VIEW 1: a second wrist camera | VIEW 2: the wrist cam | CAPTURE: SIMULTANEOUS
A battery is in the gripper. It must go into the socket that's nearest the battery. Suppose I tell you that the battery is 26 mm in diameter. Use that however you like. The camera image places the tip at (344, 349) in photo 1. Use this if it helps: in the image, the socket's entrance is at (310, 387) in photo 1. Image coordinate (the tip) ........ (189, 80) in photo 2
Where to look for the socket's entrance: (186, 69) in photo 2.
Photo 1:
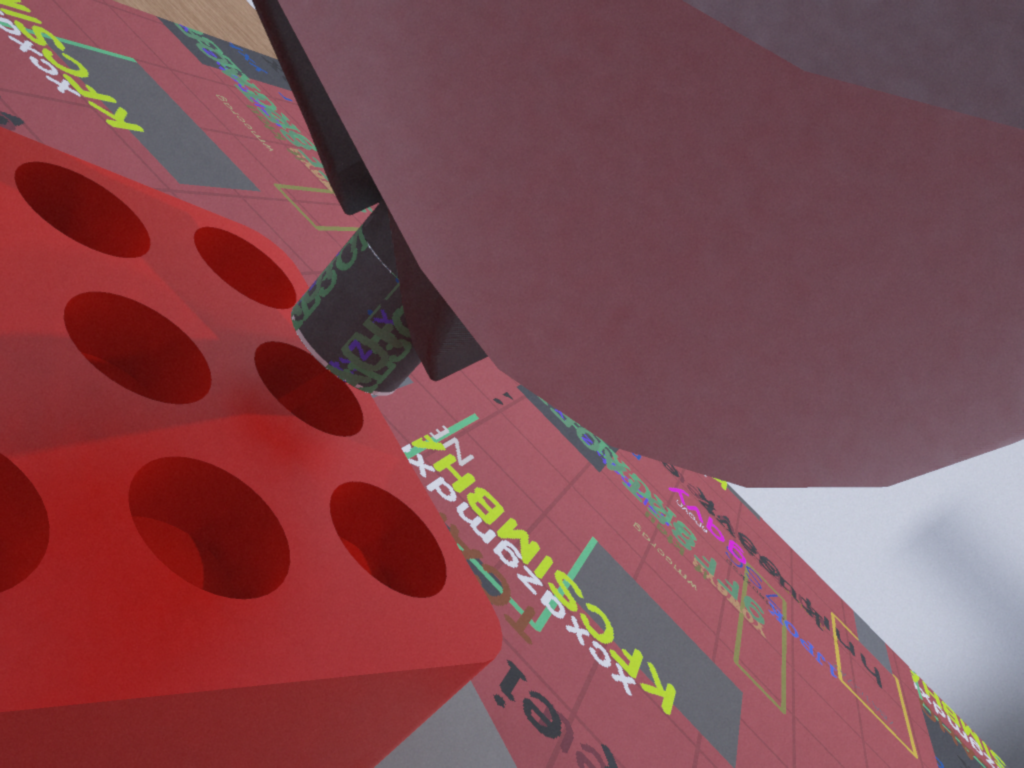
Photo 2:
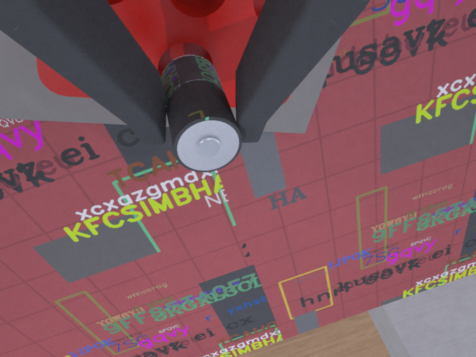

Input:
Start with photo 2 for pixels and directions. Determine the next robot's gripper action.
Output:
It's lined up and straight, so slide it straight in.

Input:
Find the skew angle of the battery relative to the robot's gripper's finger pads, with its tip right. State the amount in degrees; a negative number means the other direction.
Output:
-11
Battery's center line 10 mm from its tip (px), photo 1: (375, 314)
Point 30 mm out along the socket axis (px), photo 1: (402, 282)
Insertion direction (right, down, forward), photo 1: [-0.66, 0.69, 0.31]
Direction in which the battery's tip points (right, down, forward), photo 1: [-0.66, 0.69, 0.30]
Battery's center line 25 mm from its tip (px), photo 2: (198, 110)
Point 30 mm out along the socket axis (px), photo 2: (195, 102)
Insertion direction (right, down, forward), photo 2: [-0.23, -0.65, 0.72]
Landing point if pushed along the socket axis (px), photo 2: (186, 69)
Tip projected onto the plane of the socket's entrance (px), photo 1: (311, 387)
